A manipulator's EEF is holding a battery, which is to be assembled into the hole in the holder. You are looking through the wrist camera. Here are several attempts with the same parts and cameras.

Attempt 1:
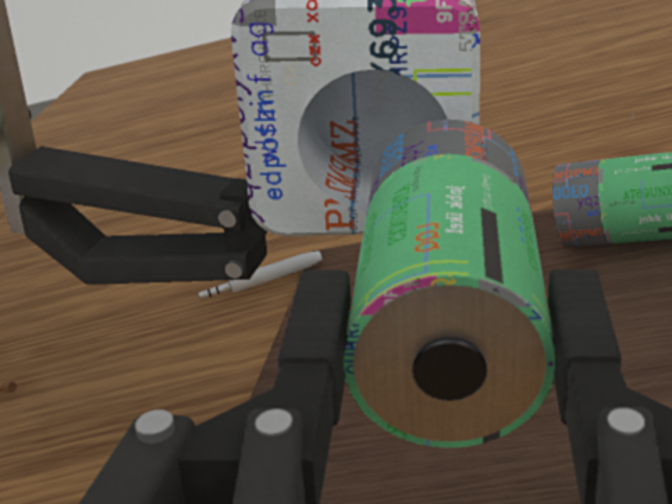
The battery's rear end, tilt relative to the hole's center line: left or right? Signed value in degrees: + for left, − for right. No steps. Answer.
2
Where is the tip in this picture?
[448, 190]
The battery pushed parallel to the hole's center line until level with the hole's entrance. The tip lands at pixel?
[447, 174]
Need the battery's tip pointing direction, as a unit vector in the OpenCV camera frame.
[0.00, -0.44, 0.90]

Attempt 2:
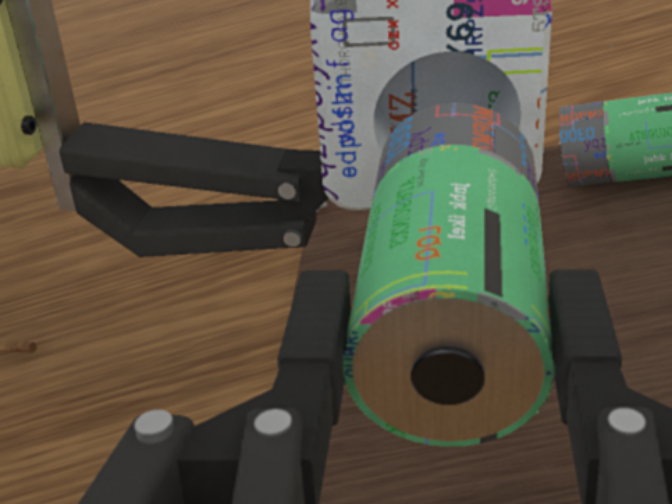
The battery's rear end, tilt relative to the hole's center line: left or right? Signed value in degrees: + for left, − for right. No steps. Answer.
9
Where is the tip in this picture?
[457, 172]
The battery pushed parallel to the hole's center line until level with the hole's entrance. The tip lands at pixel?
[447, 134]
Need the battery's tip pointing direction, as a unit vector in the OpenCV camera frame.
[0.03, -0.52, 0.85]

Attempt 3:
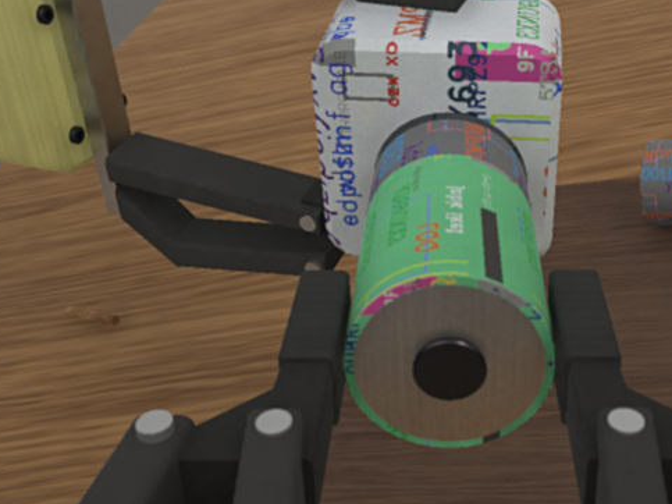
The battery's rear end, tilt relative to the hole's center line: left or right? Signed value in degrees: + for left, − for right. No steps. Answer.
-4
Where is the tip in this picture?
[448, 190]
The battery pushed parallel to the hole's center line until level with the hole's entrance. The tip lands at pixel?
[450, 180]
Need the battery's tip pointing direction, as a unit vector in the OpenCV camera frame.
[0.00, -0.44, 0.90]
